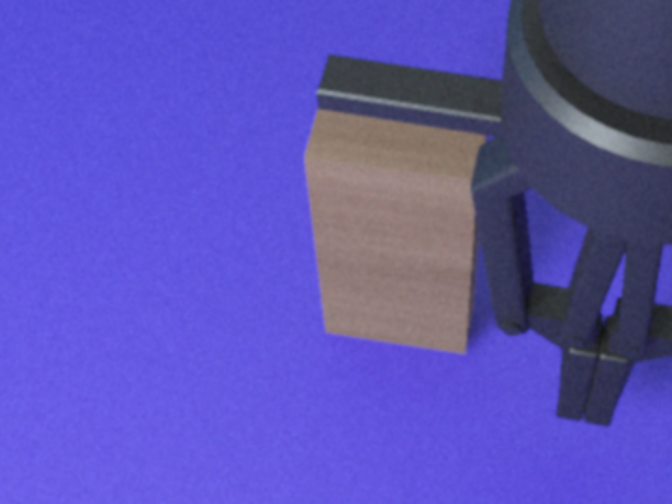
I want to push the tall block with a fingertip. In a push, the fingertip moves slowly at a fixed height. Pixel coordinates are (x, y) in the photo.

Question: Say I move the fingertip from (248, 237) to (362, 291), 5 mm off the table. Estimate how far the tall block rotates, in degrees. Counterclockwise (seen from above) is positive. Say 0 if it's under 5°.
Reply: 0
